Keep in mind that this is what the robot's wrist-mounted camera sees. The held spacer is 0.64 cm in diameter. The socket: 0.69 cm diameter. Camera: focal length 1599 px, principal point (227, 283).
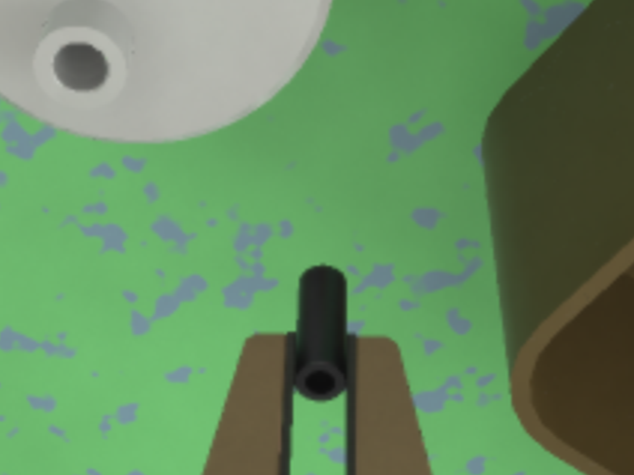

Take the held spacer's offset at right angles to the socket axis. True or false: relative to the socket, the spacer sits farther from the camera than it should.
True
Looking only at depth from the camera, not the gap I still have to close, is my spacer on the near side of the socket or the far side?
It's on the far side.
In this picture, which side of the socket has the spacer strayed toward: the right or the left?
It has strayed toward the right.
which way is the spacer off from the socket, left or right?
right
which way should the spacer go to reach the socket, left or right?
left
